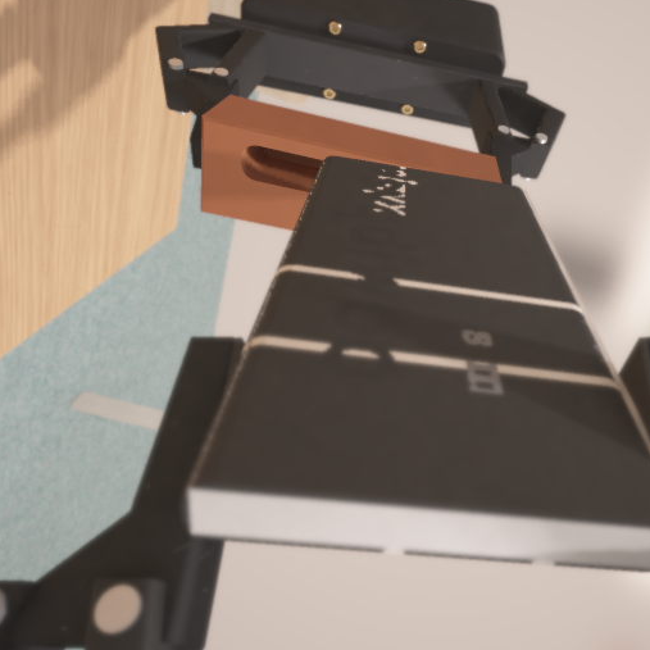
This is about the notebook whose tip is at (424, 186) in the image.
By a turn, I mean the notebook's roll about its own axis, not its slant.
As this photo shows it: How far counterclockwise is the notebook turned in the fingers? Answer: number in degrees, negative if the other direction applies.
-10

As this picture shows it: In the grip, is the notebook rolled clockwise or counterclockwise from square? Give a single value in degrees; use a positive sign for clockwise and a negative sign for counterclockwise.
10
